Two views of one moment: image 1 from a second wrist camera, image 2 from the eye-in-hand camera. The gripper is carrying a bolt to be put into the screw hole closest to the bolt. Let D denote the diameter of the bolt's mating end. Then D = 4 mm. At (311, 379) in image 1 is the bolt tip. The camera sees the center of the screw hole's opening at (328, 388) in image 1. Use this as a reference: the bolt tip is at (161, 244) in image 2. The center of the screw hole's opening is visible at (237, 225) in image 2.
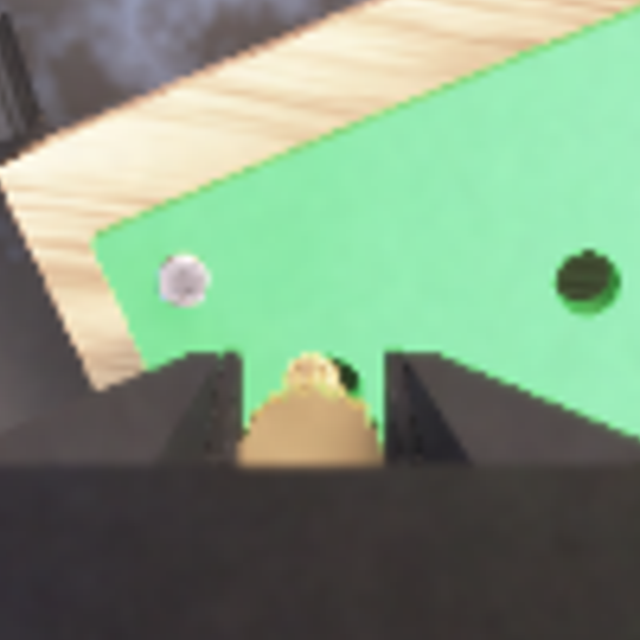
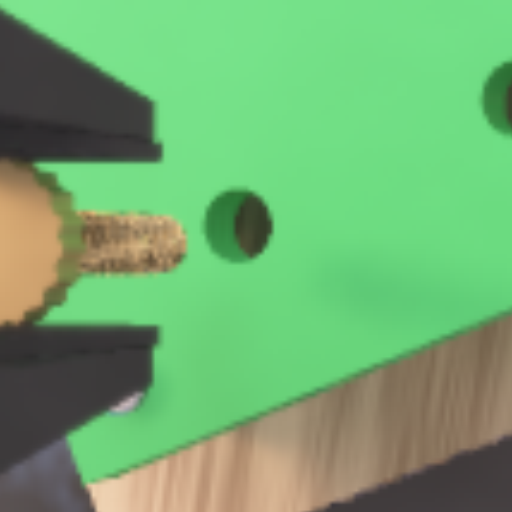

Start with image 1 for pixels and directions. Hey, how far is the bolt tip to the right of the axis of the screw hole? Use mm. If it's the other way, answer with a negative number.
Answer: -1.3
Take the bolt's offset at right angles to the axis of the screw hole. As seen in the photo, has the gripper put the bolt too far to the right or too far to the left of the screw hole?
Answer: It has put it too far to the left.
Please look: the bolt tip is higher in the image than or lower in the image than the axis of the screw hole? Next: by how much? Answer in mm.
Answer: Higher, 2.4 mm
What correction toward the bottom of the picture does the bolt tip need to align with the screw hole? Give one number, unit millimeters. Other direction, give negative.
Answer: +2.4
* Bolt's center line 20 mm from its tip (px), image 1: (312, 456)
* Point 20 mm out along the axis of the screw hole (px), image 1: (331, 462)
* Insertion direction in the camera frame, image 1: [0.05, -0.28, 0.96]
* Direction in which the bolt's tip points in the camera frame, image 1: [0.05, -0.28, 0.96]
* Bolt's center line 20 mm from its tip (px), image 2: (5, 243)
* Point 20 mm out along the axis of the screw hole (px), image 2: (99, 221)
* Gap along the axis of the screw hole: 6.8 mm
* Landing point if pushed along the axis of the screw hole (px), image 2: (205, 244)
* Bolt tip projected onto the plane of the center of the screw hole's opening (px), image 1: (311, 358)
